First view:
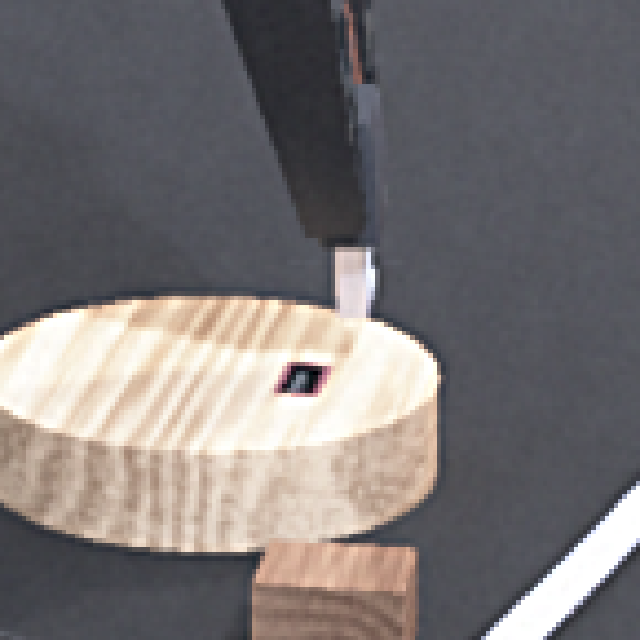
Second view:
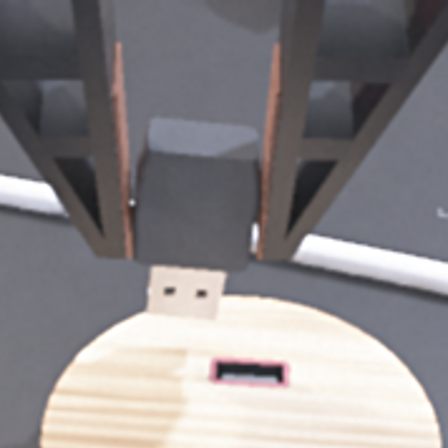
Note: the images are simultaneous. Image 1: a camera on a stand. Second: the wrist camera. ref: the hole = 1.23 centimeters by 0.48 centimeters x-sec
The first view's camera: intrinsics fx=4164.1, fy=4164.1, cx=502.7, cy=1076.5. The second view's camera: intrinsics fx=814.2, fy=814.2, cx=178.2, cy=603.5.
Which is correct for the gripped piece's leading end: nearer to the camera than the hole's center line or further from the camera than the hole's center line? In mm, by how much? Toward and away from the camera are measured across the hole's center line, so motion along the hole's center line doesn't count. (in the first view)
Further, 11.4 mm
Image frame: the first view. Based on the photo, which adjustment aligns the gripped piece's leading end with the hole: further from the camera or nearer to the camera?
Nearer
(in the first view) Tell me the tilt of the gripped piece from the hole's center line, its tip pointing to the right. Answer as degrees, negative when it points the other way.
3.0
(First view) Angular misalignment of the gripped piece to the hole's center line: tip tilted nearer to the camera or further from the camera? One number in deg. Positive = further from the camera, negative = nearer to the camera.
4.6
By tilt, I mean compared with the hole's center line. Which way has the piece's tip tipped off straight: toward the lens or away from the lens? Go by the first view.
Away from the lens, by 4.6°.
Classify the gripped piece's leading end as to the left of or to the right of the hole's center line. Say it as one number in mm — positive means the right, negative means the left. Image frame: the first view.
7.7
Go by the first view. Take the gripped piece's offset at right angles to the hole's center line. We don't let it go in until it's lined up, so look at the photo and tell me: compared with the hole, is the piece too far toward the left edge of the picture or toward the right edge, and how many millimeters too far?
Toward the right edge, 7.7 mm
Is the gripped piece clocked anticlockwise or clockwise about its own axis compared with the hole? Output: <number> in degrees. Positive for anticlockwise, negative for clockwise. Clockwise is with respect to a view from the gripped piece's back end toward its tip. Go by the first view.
3.5
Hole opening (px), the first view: (302, 379)
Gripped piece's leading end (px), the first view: (356, 303)
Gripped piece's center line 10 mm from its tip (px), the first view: (353, 239)
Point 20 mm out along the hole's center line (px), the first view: (303, 245)
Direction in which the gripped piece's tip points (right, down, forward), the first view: [0.02, 0.83, 0.55]
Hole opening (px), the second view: (249, 372)
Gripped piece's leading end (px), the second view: (182, 309)
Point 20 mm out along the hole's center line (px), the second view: (260, 276)
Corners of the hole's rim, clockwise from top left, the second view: (215, 360), (284, 364), (284, 384), (214, 379)
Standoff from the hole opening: 7.7 mm
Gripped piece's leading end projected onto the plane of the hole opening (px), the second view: (182, 344)
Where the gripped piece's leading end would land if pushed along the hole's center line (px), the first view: (355, 354)
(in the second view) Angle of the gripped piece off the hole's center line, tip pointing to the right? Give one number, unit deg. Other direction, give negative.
-5.0
